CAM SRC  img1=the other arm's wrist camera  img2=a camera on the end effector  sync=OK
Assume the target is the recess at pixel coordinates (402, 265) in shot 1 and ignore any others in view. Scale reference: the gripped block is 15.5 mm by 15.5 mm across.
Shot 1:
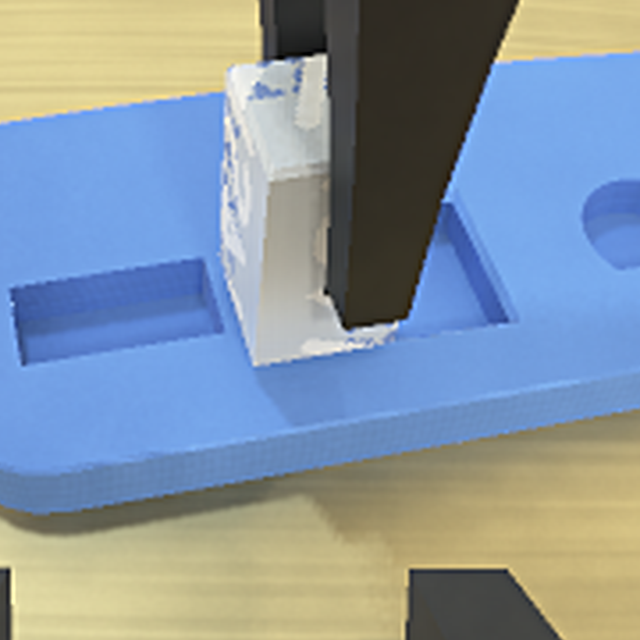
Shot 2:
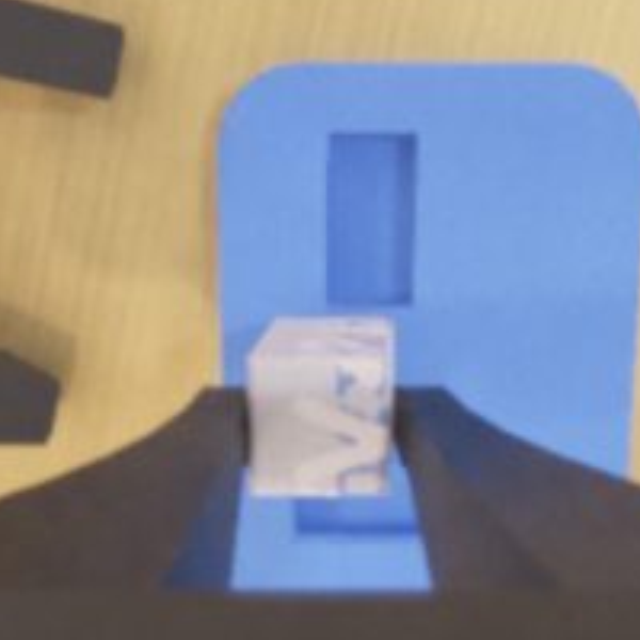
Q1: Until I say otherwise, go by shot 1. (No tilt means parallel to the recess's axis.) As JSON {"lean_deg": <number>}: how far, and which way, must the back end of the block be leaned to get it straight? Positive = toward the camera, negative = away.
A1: {"lean_deg": -2.6}
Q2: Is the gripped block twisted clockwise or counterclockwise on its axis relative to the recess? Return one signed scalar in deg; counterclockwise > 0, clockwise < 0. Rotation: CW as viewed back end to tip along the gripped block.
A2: 0.7
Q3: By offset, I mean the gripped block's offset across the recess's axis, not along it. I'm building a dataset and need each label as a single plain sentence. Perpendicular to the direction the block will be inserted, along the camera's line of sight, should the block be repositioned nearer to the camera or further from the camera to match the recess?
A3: It should be repositioned further from the camera.
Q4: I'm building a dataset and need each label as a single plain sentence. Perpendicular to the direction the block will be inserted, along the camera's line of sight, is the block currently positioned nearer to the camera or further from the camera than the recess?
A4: It is positioned nearer to the camera.
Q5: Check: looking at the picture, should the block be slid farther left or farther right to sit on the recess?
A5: Farther right
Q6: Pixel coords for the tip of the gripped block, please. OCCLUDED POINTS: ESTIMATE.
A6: (304,302)
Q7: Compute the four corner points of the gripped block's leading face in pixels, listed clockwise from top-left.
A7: (226,263), (346,245), (384,342), (257,363)
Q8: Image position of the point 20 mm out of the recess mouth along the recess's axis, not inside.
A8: (427,134)
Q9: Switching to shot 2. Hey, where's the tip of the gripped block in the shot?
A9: (335,376)
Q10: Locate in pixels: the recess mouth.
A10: (368,468)
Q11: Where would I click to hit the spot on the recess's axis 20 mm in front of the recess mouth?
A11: (369,514)
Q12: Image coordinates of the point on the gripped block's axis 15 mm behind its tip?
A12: (327,401)
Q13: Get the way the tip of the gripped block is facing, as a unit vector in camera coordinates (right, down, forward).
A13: [0.09, -0.23, 0.97]
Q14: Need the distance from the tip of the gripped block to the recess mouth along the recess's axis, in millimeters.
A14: 2 mm
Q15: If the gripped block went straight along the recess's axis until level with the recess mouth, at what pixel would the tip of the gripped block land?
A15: (335,373)
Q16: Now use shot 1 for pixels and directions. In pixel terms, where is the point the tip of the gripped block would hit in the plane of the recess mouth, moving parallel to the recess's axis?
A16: (303,311)
